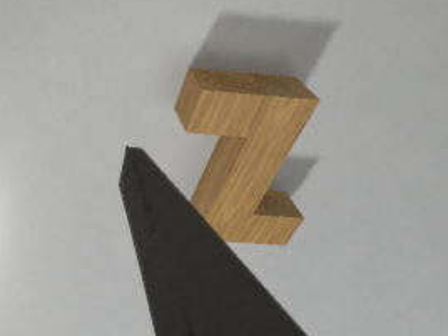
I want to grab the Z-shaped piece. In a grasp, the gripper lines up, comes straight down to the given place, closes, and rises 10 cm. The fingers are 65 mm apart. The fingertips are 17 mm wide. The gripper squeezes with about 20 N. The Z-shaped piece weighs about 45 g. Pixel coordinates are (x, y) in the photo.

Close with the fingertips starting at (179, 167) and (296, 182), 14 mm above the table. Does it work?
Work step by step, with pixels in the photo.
Way in: clear.
The fingers overlap it by 6 mm from their tips.
Width at the pads: 24 mm
Once gripped, the pads press on it head-on.
Weight: about 45 g
Center of mass: (241, 165), 3 mm horizontally from the middle of where it's gripped
The pads can hold that.
Answer: Yes
